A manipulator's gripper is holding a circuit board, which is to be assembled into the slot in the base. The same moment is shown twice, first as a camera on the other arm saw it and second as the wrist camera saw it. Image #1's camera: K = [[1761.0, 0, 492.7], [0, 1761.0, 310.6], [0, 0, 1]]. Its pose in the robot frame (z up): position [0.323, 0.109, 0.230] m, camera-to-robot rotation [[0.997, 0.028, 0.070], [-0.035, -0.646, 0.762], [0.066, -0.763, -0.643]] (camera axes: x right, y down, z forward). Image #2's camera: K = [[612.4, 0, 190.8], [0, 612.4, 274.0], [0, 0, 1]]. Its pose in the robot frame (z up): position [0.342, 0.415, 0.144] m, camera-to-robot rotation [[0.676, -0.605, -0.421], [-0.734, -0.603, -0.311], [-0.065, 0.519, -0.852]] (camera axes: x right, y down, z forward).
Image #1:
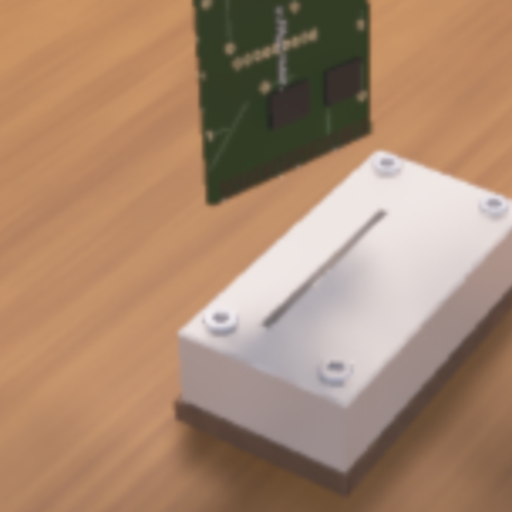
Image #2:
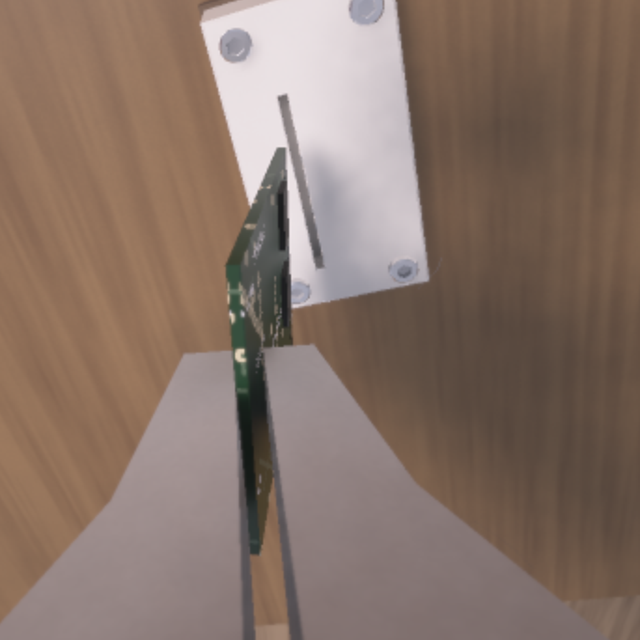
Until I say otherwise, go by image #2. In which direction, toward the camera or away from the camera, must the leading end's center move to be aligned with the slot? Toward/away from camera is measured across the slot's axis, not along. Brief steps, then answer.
Image #2: leading end at (285, 254), slot at (303, 188)
Image #1: leading end at (292, 168), slot at (326, 265)
Let g be the gap along the axis, d the offset away from image #2's camera, and s the offset to the right in image #2
s ≈ -5.7 mm
In image #2 it looks 11.2 mm out along the axis: 0.41 g + 0.91 d + 0.05 s = 11.2
In image #1 it looks 17.4 mm out along the axis: 0.78 g - 0.51 d - 0.36 s = 17.4
Solving: g = 21.6 mm, d = 2.9 mm
Answer: Toward
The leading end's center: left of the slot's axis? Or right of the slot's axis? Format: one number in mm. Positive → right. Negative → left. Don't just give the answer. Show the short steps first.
Leading end at (285, 254), slot at (303, 188)
Gap along the axis ≈ 21.6 mm
Pushed straight in, it lands at (279, 206)
Its miss has a component of 26.6 px left
Scale that way ≈ 4.69 px/mm
Offset = 26.6 / 4.69 = 5.7 mm
Answer: -5.7
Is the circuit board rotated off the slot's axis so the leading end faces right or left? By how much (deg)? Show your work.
Leading end at (285, 254)
50 mm back along its center line: (246, 422)
If it were straight, that would be at (313, 461)
The difference has a component of 57.1 px left
At about 8.5 px/mm, that's 57.1 / 8.5 = 6.7 mm
Its tail end leans asin(6.7 / 50) = 8° that way, so its leading end points right
Answer: 8° right
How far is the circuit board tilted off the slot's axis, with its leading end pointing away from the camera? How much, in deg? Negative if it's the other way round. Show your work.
Leading end at (285, 254)
50 mm back along its center line: (246, 422)
If it were straight, that would be at (313, 461)
The difference has a component of 41.4 px toward the camera
At about 6.13 px/mm, that's 41.4 / 6.13 = 6.8 mm
Its tail end leans asin(6.8 / 50) = 8° that way, so its leading end points away from the camera
Answer: 8
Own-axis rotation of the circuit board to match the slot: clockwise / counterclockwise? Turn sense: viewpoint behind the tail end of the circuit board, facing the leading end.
Counterclockwise
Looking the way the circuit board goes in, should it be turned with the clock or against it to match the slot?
Against it
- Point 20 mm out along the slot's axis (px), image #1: (327, 179)
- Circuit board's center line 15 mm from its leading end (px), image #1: (289, 91)
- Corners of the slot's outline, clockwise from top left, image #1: (259, 323), (379, 208), (388, 212), (268, 327)
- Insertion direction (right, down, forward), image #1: [-0.07, 0.76, 0.64]
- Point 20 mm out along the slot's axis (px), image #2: (312, 231)
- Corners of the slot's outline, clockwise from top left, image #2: (277, 97), (287, 94), (324, 268), (316, 270)
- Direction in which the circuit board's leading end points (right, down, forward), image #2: [0.23, -0.42, 0.88]
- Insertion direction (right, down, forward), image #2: [0.07, -0.52, 0.85]
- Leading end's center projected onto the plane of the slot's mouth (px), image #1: (293, 262)
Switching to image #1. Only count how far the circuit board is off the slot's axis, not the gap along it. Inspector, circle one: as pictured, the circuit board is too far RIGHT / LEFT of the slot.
Left
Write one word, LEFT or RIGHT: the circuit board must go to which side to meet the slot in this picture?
RIGHT
